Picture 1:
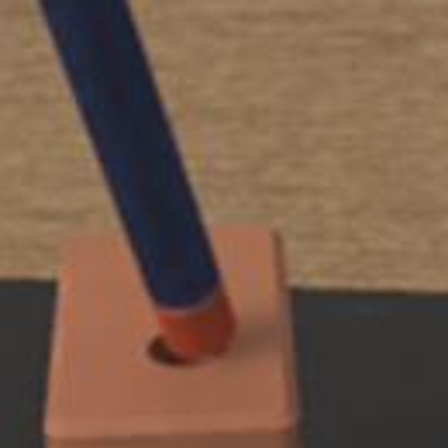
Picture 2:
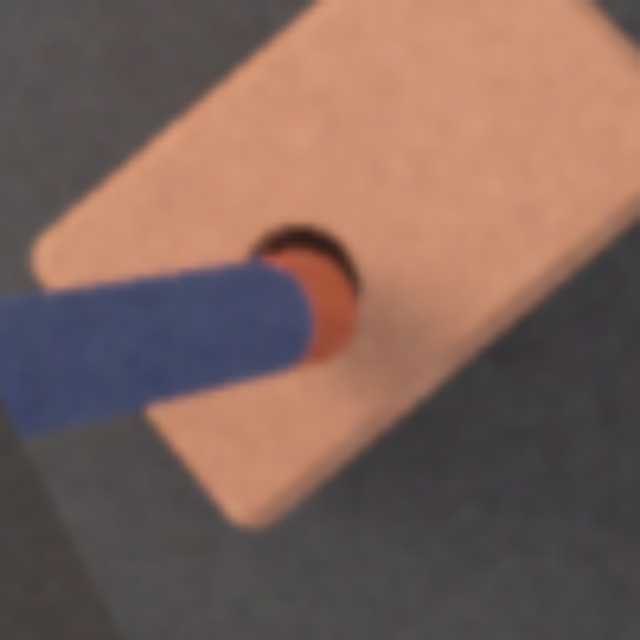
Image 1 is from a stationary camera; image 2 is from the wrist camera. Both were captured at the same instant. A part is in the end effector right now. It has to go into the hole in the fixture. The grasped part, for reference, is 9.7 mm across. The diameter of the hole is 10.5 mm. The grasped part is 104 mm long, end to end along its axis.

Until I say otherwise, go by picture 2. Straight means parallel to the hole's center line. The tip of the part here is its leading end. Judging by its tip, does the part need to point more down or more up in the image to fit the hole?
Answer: down
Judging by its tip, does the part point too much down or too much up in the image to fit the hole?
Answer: up
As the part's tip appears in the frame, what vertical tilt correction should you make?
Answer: Tip tilted down
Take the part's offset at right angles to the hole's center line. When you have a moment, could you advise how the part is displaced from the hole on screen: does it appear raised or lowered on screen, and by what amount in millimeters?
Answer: Lowered, 2.1 mm
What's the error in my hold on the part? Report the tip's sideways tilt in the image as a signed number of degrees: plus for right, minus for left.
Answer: 22°
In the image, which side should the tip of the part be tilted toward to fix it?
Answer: Left
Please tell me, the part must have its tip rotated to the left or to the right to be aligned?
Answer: To the left.
